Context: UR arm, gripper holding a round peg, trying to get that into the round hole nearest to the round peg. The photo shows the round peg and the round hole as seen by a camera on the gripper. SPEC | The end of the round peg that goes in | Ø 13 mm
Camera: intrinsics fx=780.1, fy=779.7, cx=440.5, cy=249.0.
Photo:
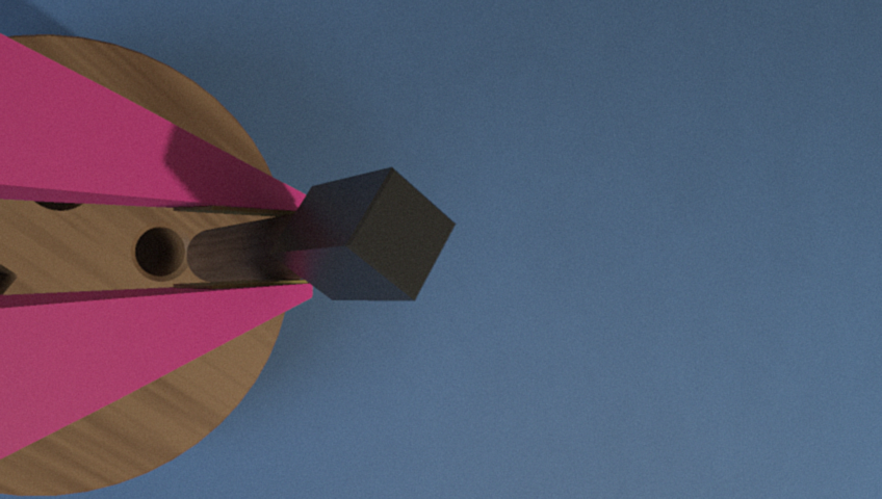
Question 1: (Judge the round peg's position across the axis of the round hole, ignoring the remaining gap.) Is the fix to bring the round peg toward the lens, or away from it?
Toward the lens, 1.3 mm.
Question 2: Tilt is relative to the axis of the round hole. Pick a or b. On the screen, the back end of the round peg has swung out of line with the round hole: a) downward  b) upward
b
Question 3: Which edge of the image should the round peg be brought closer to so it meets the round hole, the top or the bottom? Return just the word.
top
